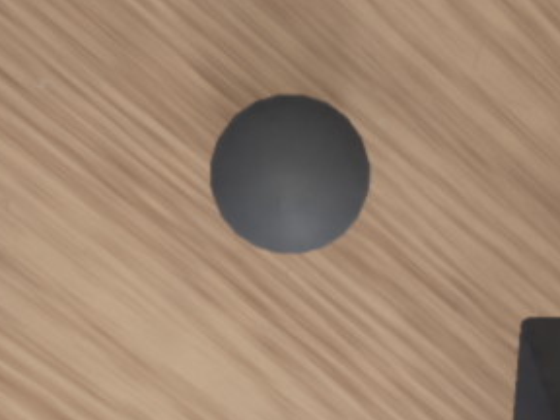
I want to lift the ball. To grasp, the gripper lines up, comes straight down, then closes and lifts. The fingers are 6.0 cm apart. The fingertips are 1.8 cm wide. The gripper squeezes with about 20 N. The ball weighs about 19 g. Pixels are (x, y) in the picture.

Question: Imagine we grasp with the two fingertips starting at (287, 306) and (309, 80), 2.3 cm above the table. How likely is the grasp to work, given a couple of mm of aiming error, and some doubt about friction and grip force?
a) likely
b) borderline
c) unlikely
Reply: a
